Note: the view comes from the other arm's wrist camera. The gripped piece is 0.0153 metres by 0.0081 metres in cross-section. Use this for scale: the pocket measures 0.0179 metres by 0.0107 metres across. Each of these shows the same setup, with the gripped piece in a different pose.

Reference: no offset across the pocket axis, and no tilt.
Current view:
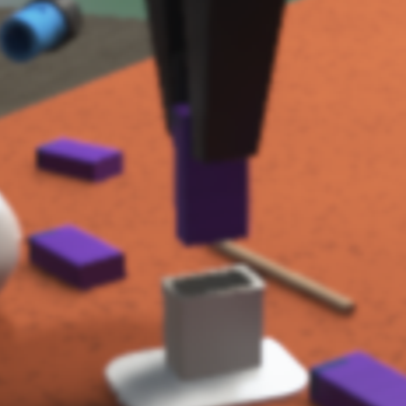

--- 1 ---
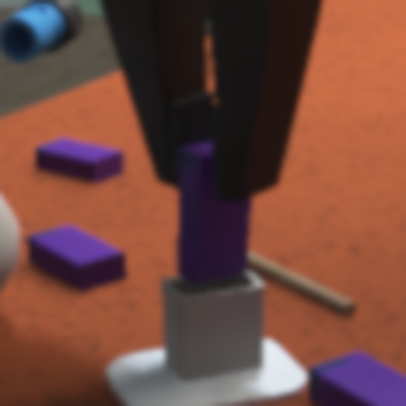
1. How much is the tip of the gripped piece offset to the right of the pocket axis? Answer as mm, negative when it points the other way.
-0.2

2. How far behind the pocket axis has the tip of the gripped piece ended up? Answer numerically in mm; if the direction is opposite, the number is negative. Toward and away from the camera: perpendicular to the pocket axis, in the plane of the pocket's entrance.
2.3

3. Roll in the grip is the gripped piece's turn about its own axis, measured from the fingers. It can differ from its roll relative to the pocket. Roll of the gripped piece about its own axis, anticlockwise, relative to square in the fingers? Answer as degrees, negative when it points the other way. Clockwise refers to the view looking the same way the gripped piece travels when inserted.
-10

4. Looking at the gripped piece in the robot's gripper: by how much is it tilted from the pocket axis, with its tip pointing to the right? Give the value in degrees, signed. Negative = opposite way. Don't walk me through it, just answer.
-4

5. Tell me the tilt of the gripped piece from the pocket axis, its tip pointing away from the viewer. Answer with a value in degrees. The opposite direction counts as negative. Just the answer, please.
-1

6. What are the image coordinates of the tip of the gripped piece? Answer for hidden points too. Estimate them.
[211, 272]

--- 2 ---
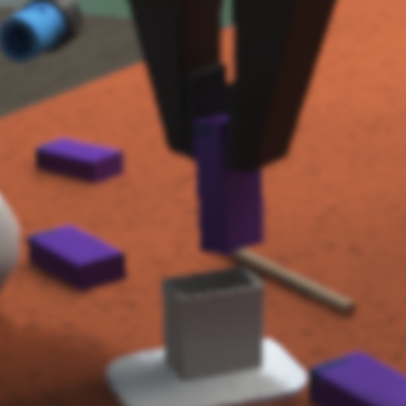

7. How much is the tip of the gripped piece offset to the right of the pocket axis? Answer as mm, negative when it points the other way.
4.6

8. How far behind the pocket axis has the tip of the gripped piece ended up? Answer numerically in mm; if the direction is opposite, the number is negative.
7.1

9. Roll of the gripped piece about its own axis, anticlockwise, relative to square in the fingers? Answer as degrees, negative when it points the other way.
-1

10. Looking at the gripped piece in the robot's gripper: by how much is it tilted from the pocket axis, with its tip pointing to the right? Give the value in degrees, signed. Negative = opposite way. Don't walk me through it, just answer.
2

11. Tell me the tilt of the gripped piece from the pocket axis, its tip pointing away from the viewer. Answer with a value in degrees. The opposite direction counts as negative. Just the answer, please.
-9

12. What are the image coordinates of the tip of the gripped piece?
[232, 246]

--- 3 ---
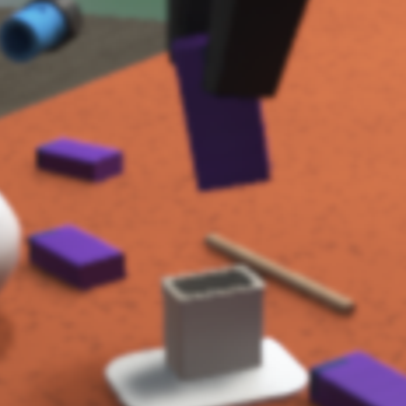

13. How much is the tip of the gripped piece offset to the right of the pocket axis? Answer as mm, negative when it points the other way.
4.9

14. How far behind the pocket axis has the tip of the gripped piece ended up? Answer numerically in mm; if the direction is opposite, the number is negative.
-13.8

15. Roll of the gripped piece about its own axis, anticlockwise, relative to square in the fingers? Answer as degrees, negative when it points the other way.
-23

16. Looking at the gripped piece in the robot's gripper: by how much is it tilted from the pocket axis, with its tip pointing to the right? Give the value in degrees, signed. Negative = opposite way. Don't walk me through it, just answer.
9

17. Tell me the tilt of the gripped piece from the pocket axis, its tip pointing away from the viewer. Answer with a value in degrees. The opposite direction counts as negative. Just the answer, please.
3

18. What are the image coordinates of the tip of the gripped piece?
[234, 180]

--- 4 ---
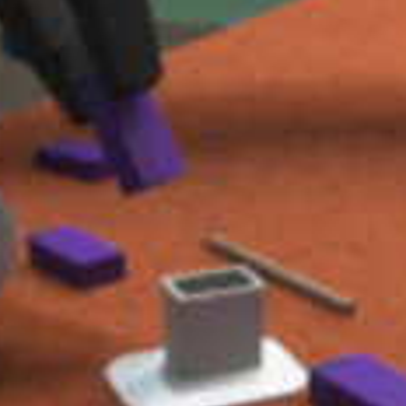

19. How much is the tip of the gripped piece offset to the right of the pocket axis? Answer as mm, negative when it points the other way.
-12.7

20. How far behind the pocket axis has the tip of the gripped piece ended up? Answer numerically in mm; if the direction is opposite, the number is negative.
19.7

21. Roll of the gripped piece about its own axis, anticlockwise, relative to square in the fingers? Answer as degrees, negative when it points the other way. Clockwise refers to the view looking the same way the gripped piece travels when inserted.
10

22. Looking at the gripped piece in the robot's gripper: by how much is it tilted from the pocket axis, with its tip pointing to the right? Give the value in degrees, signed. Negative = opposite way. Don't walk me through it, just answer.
23

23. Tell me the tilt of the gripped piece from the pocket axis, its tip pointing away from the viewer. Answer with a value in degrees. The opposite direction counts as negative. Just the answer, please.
-23

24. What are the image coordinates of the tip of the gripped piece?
[155, 185]

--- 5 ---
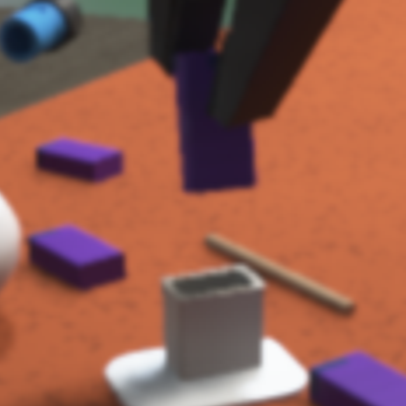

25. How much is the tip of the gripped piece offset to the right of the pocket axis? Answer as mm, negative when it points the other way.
1.8

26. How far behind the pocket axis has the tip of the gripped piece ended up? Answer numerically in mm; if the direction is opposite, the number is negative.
2.3

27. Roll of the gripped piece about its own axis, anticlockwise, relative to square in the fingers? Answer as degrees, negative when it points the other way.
-21

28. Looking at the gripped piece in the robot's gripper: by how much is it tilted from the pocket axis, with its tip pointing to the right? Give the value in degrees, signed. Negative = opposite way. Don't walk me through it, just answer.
3

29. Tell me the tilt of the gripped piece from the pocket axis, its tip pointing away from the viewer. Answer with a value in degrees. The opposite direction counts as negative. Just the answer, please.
-11

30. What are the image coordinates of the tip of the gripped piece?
[219, 189]

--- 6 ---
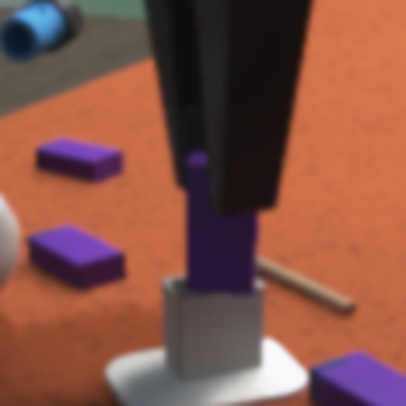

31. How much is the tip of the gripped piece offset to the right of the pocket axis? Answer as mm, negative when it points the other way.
1.8

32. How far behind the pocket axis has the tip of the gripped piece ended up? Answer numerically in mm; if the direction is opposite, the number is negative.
-5.3

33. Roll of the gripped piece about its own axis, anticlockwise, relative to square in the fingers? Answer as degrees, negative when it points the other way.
-27

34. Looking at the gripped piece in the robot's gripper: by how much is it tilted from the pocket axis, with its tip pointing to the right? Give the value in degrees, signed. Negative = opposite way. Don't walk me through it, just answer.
-2

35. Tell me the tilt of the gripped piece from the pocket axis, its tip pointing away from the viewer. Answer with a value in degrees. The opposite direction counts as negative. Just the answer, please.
0

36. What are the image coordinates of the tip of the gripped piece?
[220, 286]

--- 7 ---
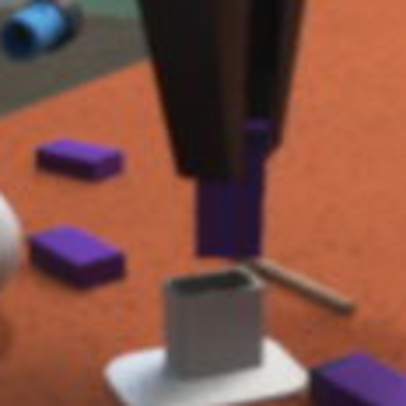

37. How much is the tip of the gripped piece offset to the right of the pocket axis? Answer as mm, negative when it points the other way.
3.5

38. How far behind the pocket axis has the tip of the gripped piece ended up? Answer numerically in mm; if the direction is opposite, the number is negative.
1.8

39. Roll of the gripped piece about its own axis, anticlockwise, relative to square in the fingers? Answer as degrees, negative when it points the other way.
26

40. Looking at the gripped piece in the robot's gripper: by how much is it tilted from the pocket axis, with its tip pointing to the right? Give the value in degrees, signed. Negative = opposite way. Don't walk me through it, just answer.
-2

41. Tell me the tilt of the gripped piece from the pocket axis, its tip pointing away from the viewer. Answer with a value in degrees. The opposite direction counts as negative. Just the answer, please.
-1

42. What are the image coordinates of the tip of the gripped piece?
[227, 252]
